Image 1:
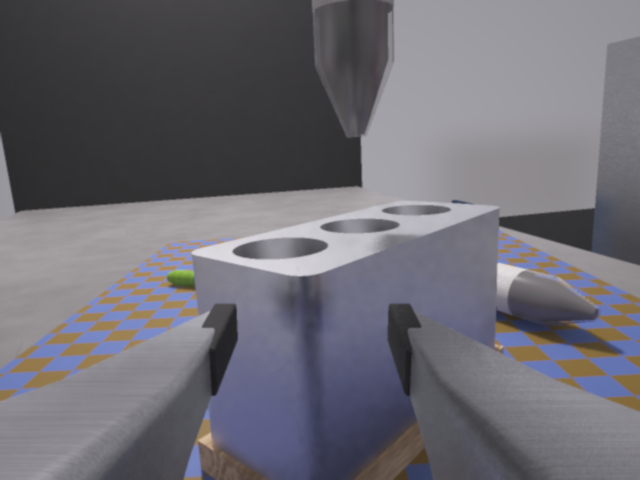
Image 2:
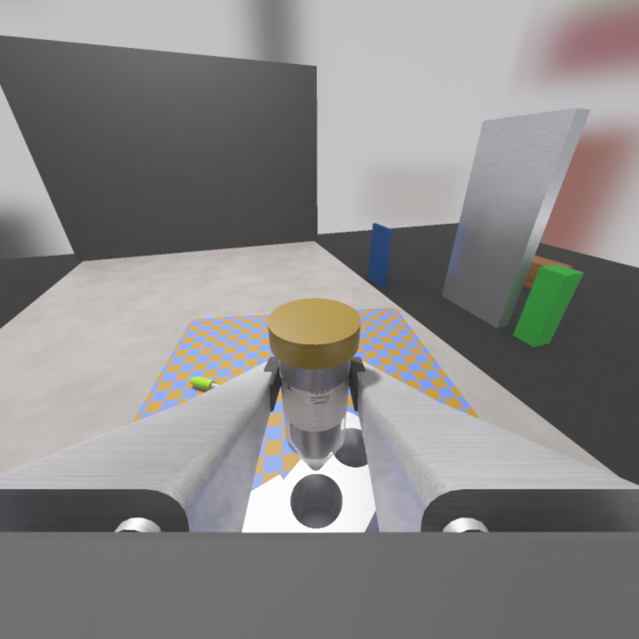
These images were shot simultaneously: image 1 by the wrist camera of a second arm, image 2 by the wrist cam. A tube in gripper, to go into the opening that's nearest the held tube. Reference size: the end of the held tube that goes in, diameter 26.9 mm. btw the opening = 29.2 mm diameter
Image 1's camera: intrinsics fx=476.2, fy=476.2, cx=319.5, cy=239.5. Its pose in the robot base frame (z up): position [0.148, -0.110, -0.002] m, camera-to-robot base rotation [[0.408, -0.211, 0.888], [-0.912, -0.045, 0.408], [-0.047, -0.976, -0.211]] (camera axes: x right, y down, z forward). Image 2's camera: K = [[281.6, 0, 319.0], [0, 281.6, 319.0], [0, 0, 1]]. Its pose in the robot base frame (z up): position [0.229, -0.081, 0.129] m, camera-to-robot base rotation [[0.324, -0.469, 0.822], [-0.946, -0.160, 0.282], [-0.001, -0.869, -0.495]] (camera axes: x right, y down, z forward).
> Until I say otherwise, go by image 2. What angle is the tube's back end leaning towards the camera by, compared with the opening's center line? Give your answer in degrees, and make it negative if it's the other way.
0
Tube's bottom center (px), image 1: (356, 136)
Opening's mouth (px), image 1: (359, 225)
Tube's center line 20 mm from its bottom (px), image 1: (354, 77)
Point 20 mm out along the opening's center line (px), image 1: (358, 170)
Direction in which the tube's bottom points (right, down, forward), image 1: [0.05, 0.98, 0.21]
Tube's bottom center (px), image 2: (315, 464)
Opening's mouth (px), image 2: (316, 498)
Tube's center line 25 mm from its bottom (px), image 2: (315, 430)
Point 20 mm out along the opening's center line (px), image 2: (316, 477)
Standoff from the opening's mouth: 31.7 mm
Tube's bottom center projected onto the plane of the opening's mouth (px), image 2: (316, 500)
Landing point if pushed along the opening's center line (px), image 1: (359, 225)
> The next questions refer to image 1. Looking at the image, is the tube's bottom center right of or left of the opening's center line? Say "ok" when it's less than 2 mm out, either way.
ok
